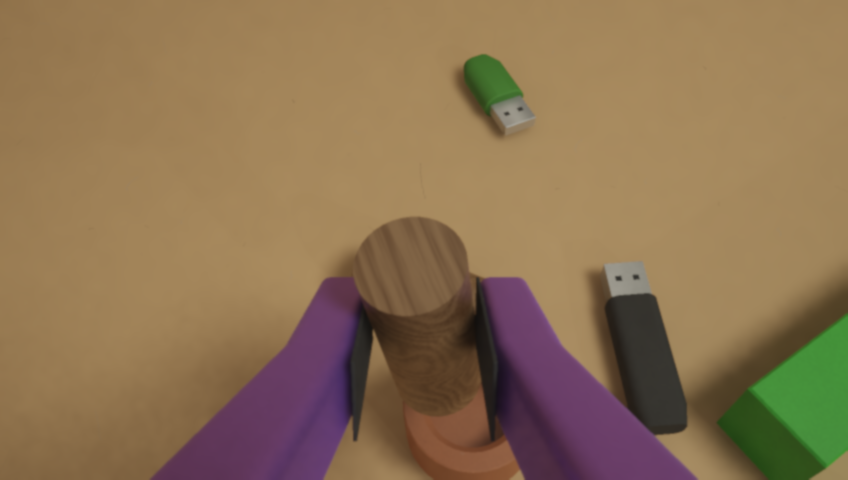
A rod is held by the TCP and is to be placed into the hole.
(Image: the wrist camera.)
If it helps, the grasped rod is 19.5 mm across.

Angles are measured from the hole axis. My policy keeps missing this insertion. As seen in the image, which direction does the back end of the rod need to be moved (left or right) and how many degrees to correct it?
Right, 5 degrees
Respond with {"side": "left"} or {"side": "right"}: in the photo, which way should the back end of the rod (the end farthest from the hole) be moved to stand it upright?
{"side": "right"}
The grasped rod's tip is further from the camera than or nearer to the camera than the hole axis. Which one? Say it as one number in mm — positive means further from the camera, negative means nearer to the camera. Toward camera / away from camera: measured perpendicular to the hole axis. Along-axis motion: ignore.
-3
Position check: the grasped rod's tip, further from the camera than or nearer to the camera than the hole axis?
Nearer
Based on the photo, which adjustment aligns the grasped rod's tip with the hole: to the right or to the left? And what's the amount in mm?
8 mm right
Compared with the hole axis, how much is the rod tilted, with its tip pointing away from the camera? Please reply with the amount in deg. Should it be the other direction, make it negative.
1
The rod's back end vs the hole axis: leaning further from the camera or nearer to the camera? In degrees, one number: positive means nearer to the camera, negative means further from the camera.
1
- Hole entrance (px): (471,402)
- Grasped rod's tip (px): (438,374)
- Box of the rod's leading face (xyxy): [395, 334, 481, 416]
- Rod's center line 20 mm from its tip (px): (428,335)
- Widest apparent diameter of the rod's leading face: 87 px
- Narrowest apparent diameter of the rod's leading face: 81 px
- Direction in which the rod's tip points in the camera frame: [0.12, 0.55, 0.83]
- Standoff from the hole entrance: 24 mm
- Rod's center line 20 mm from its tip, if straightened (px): (437,334)
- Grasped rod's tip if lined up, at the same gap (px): (474,363)
